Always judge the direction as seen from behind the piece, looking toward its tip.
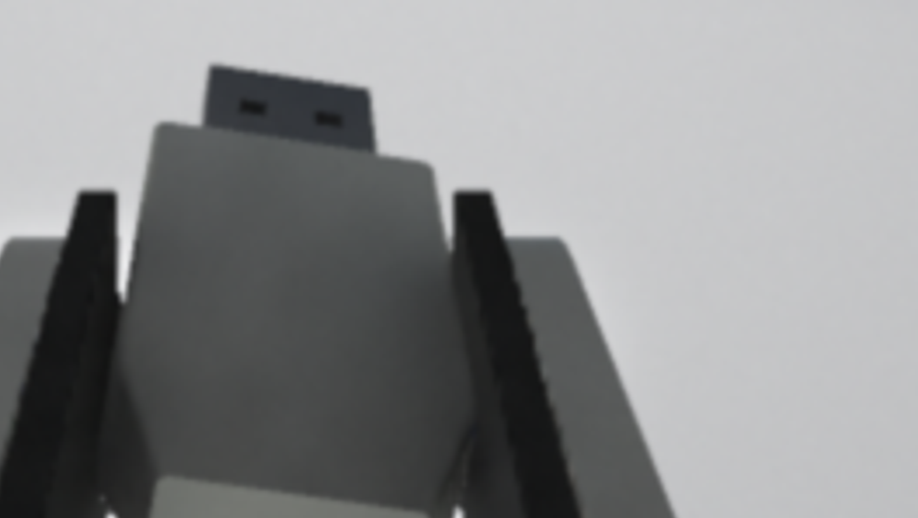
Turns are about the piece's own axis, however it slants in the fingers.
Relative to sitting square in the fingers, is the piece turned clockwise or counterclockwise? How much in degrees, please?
clockwise, 10 degrees
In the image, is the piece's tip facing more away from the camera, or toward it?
away
